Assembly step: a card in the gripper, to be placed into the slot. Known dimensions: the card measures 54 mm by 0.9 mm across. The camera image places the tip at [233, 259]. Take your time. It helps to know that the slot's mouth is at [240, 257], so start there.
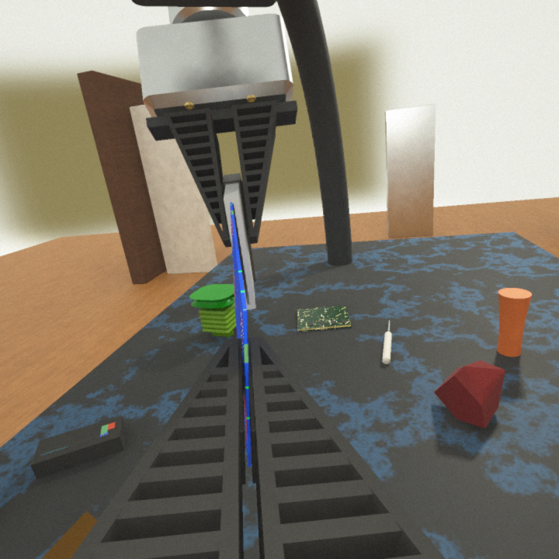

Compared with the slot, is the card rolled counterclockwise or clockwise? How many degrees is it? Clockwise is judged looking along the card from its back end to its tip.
Clockwise, 7°
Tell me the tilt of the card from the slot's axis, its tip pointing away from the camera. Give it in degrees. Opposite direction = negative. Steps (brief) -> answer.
Tip at [233, 259]
50 mm back along its center line: [239, 320]
If it were straight, that would be at [232, 314]
The difference has a component of 6.1 px away from the camera
At about 2.54 px/mm, that's 6.1 / 2.54 = 2.4 mm
Its back end leans asin(2.4 / 50) = 3° that way, so its tip points toward the camera
Answer: -3
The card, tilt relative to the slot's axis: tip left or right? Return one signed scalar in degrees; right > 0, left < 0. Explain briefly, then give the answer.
Tip at [233, 259]
50 mm back along its center line: [239, 320]
If it were straight, that would be at [232, 314]
The difference has a component of 7.4 px right
At about 2.96 px/mm, that's 7.4 / 2.96 = 2.5 mm
Its back end leans asin(2.5 / 50) = 3° that way, so its tip points left
Answer: -3
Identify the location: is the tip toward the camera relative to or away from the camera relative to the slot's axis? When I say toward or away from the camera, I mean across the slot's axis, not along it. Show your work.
Tip at [233, 259], slot at [240, 257]
Gap along the axis ≈ 13.0 mm
Pushed straight in, it lands at [233, 249]
Its miss has a component of 8.0 px toward the camera
Scale that way ≈ 1.88 px/mm
Offset = 8.0 / 1.88 = 4.3 mm
Answer: Toward
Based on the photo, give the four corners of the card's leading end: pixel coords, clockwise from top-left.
[230, 205], [232, 205], [236, 306], [234, 306]
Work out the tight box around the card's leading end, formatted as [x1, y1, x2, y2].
[230, 205, 236, 306]
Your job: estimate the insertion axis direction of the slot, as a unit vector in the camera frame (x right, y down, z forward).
[-0.10, -0.42, 0.90]
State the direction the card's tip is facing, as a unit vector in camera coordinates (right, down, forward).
[-0.15, -0.46, 0.87]
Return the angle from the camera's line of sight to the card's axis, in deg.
25°
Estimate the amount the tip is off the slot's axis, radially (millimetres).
5.5 mm
